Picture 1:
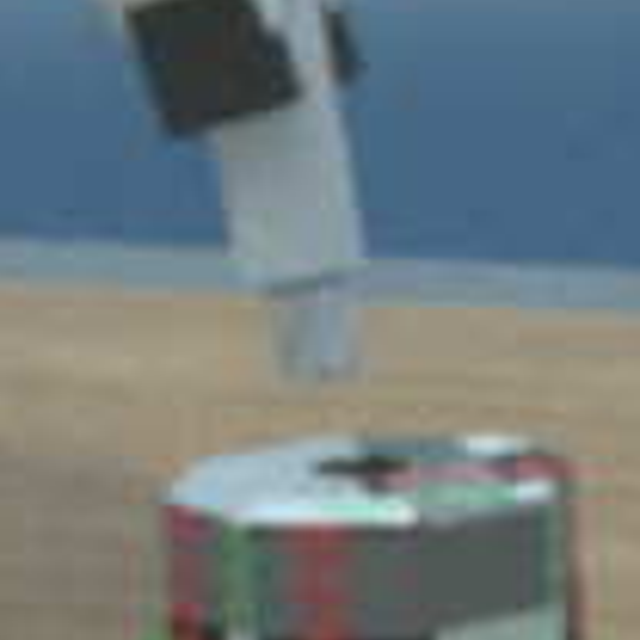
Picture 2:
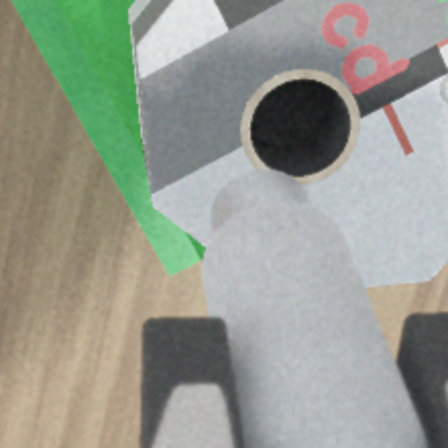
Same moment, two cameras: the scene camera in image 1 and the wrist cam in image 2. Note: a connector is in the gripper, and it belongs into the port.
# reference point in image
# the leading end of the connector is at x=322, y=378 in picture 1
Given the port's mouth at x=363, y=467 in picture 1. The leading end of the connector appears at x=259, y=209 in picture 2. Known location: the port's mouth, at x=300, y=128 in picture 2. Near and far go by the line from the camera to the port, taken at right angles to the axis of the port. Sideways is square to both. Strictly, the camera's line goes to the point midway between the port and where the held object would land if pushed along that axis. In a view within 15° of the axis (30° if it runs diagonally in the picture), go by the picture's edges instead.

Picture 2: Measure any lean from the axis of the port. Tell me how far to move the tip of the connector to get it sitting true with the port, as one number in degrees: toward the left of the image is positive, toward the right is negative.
3°
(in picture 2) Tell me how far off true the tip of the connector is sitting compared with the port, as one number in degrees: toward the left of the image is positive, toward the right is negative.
-3°
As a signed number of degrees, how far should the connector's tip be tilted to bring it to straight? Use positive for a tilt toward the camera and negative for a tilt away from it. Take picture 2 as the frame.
-6°
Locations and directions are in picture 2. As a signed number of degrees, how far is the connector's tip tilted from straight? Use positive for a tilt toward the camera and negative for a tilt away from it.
+6°
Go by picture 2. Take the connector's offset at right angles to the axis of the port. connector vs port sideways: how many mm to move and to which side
8.5 mm, right
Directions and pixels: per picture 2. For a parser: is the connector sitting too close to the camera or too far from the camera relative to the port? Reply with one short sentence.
It is too far from the camera.
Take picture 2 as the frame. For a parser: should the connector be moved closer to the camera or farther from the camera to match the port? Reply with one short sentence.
It should be moved closer to the camera.
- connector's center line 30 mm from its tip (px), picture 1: x=280, y=147
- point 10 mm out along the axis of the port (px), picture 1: x=359, y=389
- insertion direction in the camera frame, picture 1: [0.02, 0.98, 0.22]
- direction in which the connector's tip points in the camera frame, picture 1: [0.14, 0.97, 0.20]
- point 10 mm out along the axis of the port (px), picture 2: x=314, y=151
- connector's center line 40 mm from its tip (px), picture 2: x=315, y=406
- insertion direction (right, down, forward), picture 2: [-0.01, -0.38, 0.92]
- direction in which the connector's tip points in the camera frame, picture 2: [-0.01, -0.49, 0.87]
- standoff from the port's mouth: 10.2 mm
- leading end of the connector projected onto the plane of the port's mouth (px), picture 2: x=248, y=182
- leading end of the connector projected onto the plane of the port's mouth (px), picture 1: x=327, y=456
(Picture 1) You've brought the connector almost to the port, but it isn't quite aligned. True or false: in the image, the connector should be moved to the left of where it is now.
False
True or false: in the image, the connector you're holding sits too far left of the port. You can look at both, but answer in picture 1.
True
